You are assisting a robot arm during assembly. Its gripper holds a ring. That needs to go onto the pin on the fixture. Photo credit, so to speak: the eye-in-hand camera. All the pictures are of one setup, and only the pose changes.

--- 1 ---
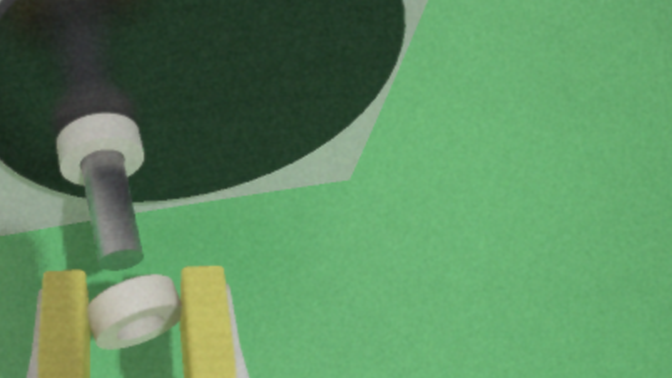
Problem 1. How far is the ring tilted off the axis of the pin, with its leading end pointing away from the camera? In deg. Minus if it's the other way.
-1.2
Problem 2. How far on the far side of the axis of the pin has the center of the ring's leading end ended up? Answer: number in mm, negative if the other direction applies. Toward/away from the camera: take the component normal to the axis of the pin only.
0.0
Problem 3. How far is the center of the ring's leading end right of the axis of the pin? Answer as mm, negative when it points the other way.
0.1

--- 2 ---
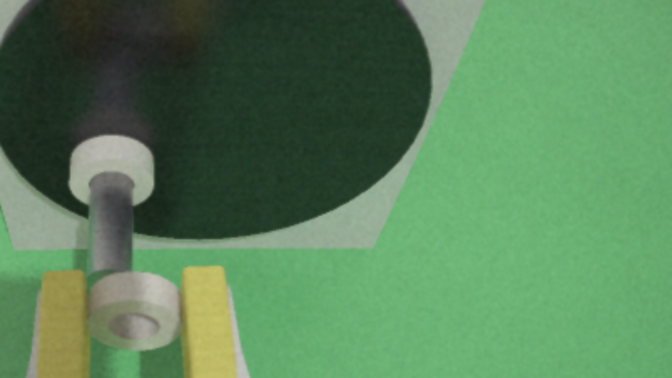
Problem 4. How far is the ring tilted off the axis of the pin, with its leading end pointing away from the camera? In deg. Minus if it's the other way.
5.8
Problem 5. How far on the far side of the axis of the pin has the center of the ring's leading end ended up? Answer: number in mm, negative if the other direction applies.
-0.8
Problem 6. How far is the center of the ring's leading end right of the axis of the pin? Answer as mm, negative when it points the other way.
4.1

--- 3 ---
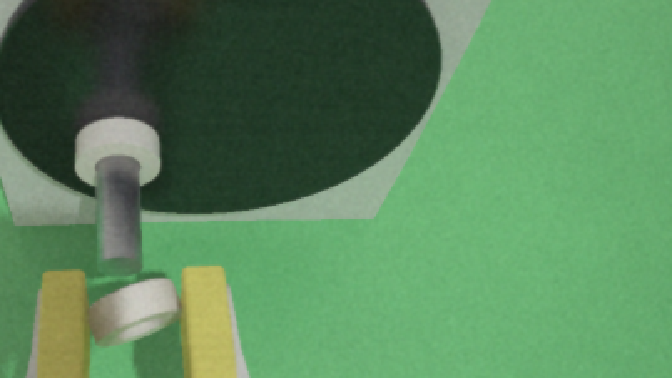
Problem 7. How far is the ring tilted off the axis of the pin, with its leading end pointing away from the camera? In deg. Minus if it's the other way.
-9.0
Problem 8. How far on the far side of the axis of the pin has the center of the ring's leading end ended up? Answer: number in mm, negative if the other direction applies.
0.3
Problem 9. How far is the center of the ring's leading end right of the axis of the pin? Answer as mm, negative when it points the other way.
1.3
